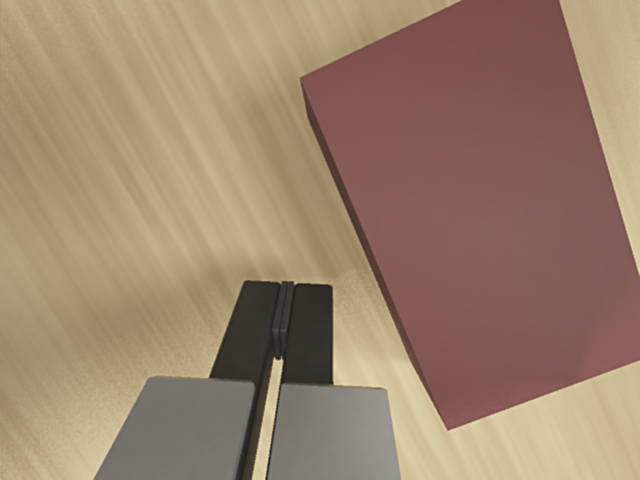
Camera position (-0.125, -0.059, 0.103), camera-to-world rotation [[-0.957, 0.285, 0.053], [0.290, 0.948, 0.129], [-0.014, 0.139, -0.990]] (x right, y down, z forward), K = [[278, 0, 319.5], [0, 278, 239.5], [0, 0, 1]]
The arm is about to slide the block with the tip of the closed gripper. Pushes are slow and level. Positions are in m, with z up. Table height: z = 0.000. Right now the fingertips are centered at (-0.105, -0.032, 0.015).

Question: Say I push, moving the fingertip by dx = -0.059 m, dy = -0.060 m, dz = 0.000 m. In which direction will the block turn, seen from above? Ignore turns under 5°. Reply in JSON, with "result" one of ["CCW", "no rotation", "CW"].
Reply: {"result": "CW"}

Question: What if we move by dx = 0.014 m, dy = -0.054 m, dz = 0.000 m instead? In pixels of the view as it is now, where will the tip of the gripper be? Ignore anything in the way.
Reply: (192, 146)
